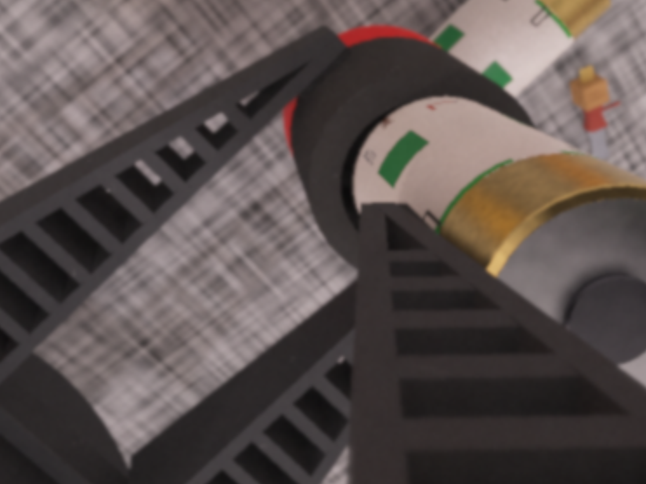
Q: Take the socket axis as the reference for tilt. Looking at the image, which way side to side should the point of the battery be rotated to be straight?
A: Right

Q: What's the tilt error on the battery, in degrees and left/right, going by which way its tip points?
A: 2° left

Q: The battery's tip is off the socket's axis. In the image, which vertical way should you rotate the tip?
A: Up

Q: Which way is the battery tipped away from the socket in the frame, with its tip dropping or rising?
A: dropping

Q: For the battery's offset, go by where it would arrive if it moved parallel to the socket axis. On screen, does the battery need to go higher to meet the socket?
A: No

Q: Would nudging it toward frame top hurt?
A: Yes

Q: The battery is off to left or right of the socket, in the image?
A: Right
